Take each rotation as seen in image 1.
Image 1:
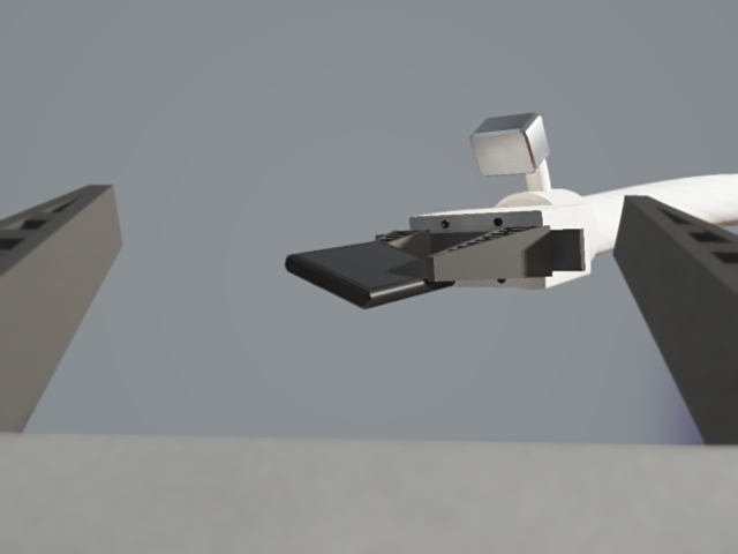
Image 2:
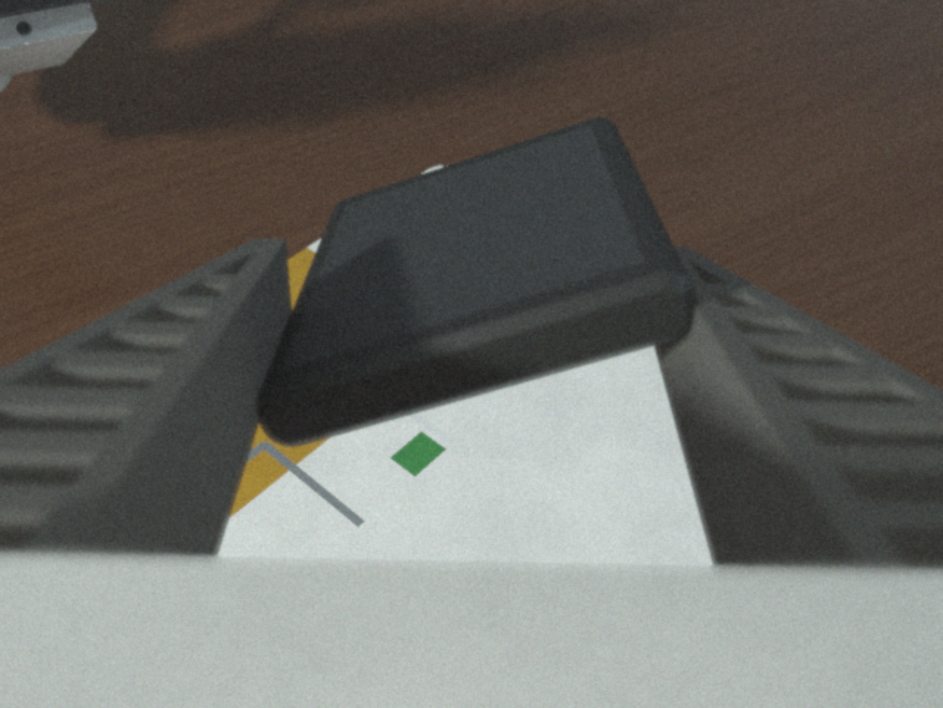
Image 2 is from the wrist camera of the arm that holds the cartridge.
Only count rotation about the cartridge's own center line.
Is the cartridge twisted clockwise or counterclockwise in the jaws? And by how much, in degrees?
19.5 degrees clockwise
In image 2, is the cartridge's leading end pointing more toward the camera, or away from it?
away
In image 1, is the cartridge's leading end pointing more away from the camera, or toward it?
toward
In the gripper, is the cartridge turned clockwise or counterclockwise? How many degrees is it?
19.5 degrees clockwise
